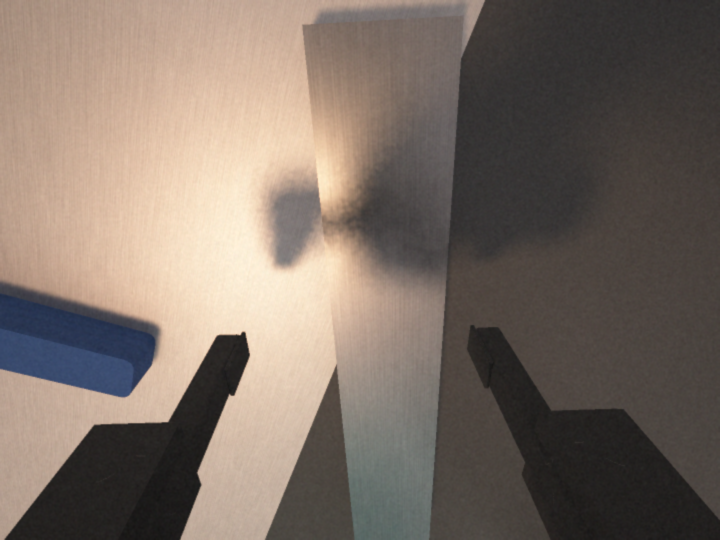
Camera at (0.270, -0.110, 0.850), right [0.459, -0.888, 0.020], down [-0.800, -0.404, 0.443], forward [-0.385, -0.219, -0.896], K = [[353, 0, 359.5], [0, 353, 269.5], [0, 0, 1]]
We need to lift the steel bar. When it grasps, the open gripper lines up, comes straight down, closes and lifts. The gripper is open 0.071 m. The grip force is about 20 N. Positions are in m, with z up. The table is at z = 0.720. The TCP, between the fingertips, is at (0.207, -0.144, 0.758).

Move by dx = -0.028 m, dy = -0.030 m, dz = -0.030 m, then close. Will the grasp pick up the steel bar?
Yes

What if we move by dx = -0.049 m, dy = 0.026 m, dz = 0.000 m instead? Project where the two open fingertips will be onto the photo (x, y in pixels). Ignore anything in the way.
(132, 416) and (330, 410)

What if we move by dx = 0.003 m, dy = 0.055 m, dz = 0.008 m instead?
(46, 280) and (315, 273)
